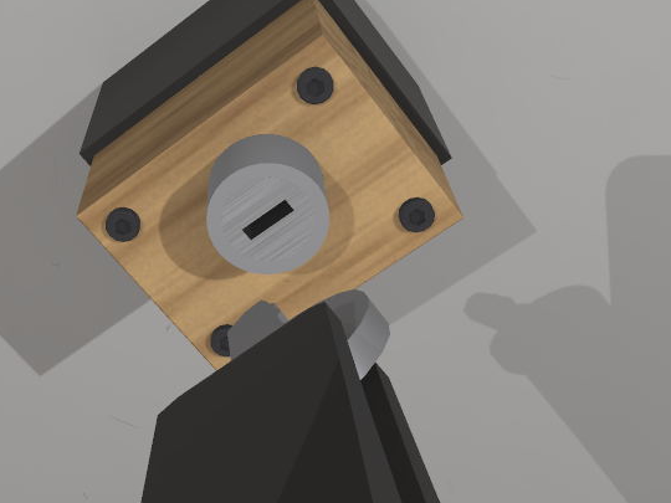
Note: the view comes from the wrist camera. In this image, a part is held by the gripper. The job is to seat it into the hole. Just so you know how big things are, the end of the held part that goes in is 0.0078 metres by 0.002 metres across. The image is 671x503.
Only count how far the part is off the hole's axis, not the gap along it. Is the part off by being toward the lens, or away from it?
Toward the lens, 6.3 mm.

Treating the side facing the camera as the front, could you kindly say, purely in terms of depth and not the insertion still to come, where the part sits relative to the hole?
In front of it

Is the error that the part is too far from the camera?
No

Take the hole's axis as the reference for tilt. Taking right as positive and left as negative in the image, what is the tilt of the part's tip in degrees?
-3°

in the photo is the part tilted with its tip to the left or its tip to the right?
left

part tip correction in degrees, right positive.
3

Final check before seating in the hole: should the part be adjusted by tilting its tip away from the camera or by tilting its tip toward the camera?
It should be adjusted by tilting its tip 18° toward the camera.

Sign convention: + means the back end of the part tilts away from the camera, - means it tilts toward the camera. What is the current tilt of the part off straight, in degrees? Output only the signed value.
-18

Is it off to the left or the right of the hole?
left

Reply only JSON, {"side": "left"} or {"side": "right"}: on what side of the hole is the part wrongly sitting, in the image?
{"side": "left"}
